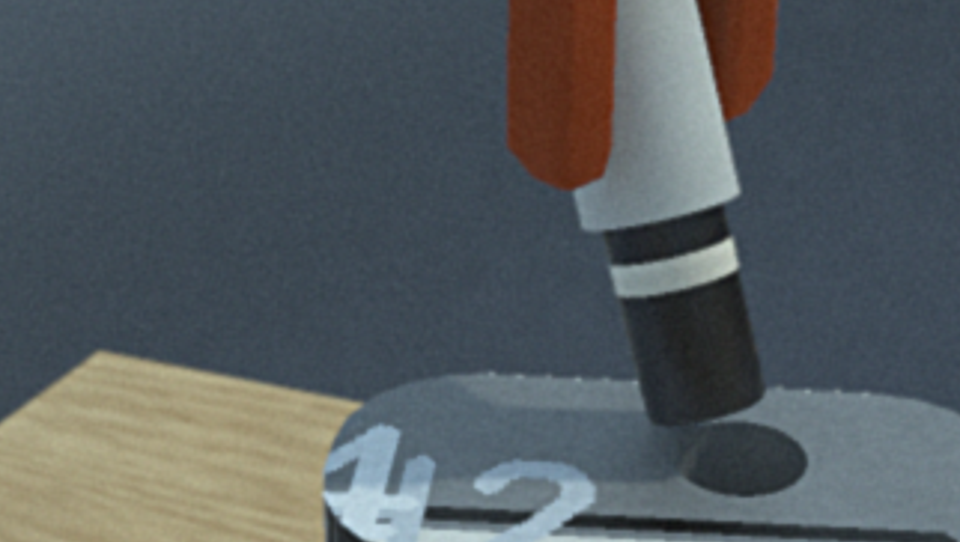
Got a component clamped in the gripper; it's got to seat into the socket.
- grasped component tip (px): (707, 407)
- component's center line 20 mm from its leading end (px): (628, 70)
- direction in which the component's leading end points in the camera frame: [0.22, 0.97, 0.13]
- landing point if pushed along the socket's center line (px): (705, 440)
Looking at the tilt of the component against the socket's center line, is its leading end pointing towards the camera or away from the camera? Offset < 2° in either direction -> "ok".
towards
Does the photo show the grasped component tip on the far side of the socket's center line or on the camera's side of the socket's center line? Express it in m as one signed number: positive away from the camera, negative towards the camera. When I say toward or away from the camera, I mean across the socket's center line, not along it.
0.0016
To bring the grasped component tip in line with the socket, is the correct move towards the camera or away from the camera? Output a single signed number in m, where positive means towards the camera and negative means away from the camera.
0.0016
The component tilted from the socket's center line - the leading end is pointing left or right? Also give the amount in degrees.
right, 16°
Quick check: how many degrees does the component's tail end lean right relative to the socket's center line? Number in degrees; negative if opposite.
-16
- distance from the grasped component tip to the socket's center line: 0.0026 m
